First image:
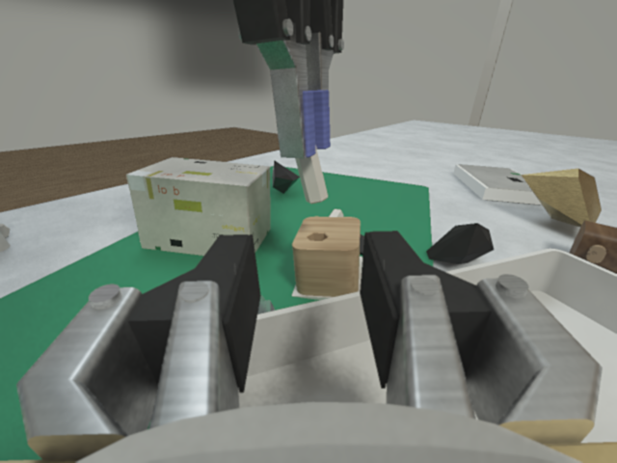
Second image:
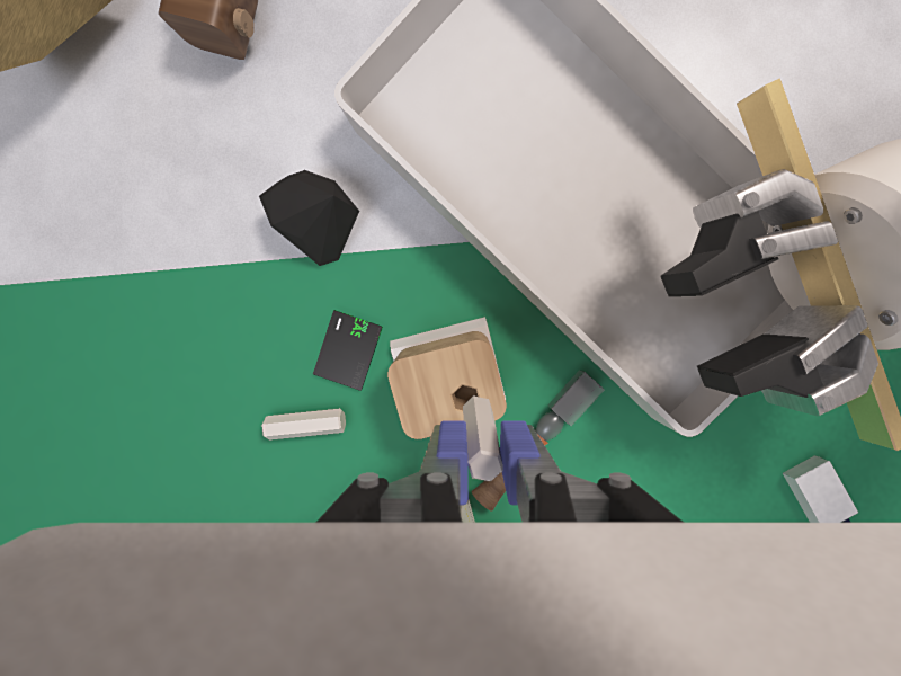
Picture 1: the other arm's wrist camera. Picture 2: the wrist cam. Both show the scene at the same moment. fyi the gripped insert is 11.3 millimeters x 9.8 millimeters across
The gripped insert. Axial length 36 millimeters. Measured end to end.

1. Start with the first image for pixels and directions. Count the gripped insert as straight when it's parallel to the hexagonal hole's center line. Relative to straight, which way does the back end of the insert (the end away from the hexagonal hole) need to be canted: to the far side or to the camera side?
Camera side
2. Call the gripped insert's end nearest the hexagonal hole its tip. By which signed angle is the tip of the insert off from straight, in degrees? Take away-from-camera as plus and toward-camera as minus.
-3°
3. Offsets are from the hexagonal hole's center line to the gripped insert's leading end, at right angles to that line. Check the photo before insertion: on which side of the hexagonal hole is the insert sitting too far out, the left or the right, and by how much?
The right, 1 mm
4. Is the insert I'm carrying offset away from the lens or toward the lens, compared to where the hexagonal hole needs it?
It's offset toward the lens.
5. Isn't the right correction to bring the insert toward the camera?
No
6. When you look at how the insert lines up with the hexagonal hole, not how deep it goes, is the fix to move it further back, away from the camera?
Yes
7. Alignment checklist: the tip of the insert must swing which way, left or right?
left
